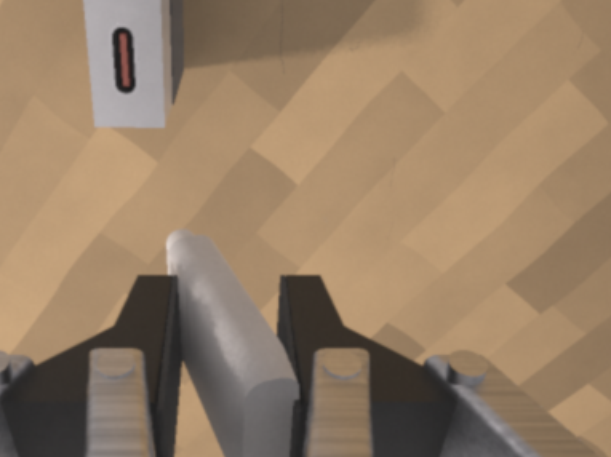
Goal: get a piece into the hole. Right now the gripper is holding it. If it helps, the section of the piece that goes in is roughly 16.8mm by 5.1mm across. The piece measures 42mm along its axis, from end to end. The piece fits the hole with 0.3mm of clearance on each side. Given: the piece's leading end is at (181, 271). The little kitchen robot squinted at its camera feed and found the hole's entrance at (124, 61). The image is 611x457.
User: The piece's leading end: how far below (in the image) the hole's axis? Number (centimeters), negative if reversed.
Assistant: 2.04
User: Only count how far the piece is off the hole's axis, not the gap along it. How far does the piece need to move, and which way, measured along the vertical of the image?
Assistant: 20.4 mm toward the top
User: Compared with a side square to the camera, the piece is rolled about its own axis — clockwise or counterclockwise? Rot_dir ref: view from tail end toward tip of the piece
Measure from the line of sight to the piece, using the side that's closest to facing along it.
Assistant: Clockwise
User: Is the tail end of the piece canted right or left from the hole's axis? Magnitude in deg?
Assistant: Right, 18°
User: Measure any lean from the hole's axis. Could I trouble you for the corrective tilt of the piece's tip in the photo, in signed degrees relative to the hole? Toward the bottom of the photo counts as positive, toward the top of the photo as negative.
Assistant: +2°
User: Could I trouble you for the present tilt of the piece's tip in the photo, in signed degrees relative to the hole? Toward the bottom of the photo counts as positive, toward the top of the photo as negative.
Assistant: -2°
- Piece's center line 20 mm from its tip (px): (215, 335)
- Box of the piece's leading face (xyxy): [166, 228, 196, 310]
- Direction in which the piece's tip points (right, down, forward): [-0.32, -0.51, 0.80]
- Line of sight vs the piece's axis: 33°
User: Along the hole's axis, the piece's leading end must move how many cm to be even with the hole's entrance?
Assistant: Can't tell exactly from nearly end-on: about 7.20 to 9.10 cm. A look from the side would settle it.
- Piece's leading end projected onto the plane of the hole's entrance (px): (199, 135)
